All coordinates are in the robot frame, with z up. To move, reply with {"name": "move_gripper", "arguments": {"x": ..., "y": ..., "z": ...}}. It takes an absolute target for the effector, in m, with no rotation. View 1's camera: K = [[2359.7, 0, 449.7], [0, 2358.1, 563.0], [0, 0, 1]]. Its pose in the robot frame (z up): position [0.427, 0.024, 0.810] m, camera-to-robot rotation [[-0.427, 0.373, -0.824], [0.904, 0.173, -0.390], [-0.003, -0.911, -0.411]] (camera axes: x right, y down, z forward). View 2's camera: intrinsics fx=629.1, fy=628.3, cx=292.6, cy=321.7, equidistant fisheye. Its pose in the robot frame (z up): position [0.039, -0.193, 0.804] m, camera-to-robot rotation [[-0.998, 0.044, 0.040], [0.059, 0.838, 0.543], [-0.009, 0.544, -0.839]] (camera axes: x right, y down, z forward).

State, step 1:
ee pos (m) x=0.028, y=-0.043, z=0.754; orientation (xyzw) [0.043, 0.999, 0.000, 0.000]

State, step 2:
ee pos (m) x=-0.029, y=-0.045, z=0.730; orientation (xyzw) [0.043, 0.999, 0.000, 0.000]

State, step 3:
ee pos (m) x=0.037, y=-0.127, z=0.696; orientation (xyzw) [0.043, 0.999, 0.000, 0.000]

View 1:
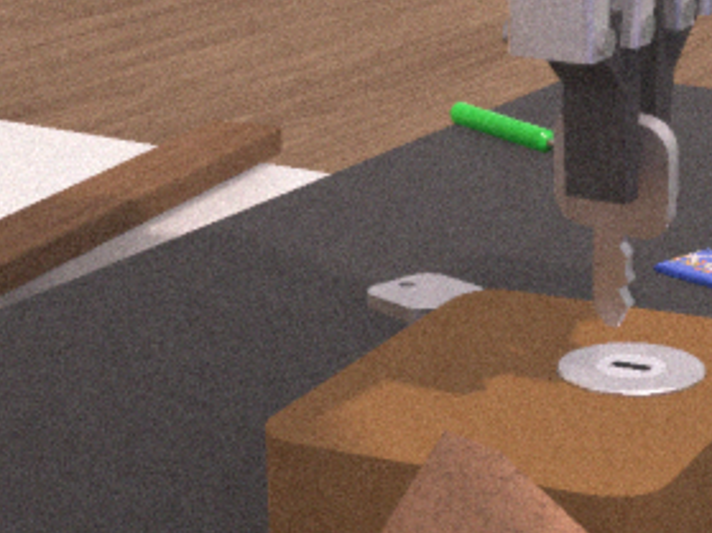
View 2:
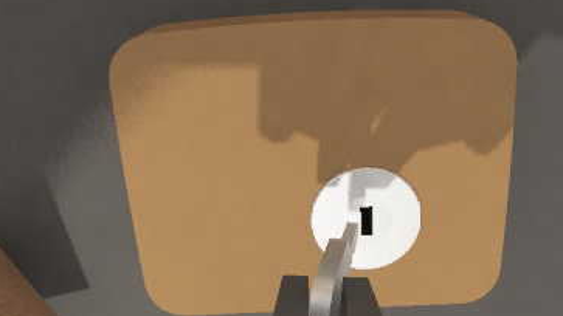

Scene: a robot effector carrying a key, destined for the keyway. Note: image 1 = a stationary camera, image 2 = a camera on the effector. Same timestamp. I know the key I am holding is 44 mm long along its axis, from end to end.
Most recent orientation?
[0.043, 0.999, 0.000, 0.000]
